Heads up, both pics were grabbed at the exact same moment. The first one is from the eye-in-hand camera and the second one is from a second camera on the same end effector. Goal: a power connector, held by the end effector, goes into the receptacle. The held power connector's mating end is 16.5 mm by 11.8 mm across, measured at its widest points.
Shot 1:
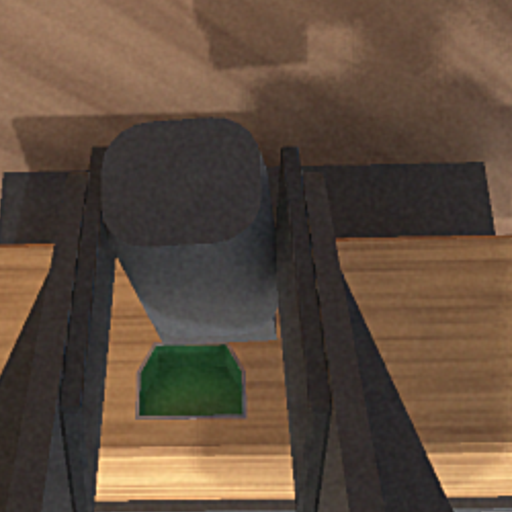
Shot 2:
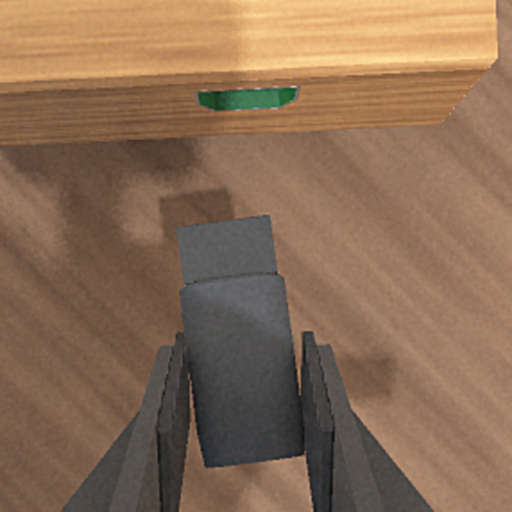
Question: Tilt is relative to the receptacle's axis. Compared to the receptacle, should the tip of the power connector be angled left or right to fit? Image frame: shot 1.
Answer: Left.
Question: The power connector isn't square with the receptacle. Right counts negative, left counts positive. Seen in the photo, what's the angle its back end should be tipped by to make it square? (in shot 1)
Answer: -5.3°
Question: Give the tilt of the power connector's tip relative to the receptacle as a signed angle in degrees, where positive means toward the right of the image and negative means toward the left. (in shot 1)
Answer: +5.3°
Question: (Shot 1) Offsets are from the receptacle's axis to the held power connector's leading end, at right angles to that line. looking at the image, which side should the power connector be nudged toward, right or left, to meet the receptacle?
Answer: left
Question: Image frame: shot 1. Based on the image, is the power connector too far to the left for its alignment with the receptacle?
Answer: No
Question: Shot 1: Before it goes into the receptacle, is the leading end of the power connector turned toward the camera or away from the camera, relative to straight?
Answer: away
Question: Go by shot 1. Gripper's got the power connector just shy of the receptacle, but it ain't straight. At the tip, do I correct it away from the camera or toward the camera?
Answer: Toward
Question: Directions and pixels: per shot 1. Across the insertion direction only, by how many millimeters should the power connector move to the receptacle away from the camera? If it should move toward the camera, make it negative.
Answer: -3.5 mm
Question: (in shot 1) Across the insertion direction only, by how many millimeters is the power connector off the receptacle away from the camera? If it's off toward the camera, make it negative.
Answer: +3.5 mm
